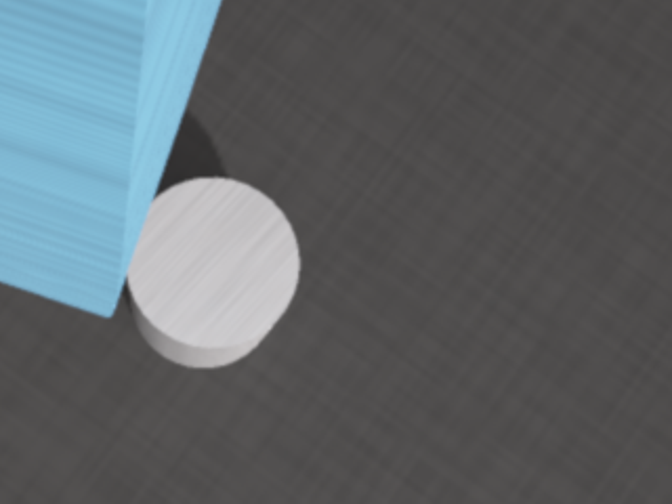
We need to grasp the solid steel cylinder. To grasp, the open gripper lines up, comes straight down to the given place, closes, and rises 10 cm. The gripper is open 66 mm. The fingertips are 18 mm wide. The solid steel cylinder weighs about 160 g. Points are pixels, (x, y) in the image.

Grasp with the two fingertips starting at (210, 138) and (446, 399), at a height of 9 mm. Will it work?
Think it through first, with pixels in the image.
Way in: clear.
The fingers overlap it by 22 mm from their tips.
They only catch its edge, so the first finger pushes it aside.
Answer: No.
